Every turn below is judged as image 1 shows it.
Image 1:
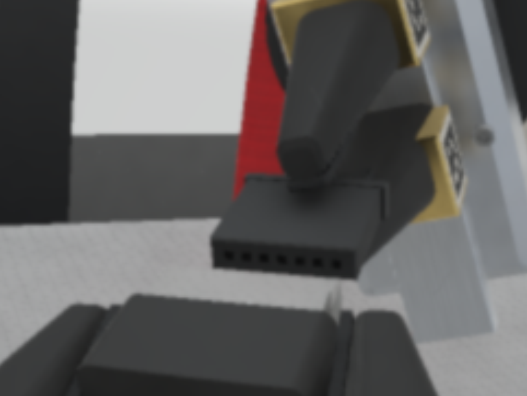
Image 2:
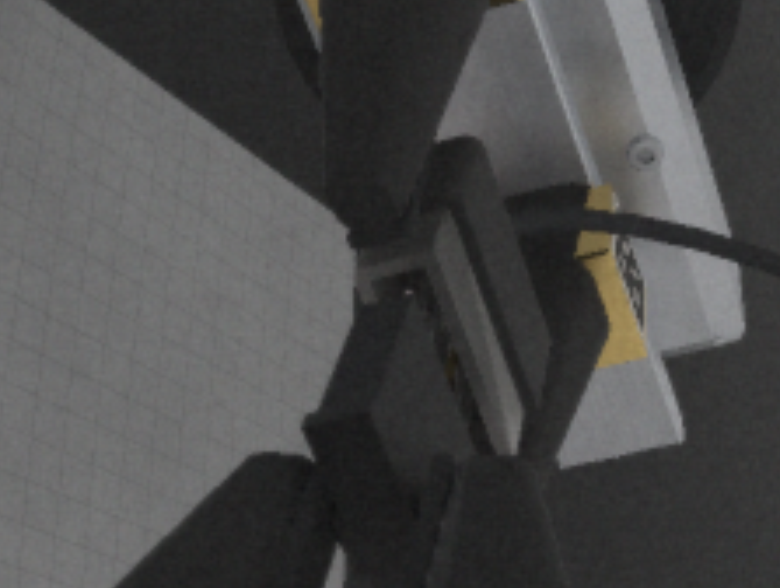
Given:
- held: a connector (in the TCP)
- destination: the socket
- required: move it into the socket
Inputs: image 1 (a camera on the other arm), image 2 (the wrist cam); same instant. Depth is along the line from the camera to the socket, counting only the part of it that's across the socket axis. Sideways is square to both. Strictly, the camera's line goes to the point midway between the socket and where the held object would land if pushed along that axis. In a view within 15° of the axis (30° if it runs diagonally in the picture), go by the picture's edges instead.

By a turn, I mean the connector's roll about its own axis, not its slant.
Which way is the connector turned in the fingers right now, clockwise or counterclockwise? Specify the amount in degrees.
clockwise, 15°
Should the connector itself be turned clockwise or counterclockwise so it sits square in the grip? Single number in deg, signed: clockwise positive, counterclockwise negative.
-15
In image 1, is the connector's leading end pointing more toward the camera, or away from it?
toward
